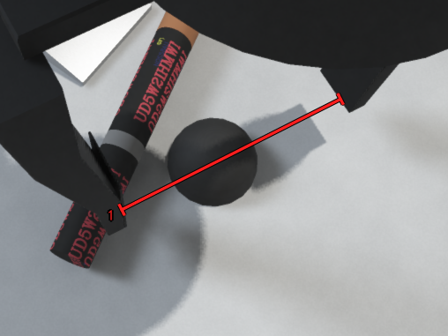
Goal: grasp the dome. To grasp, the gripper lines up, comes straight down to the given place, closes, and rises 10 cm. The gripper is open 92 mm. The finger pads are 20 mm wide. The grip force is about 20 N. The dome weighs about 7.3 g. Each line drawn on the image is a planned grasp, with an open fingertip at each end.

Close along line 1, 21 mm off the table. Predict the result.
The fingers miss it, and close on air.
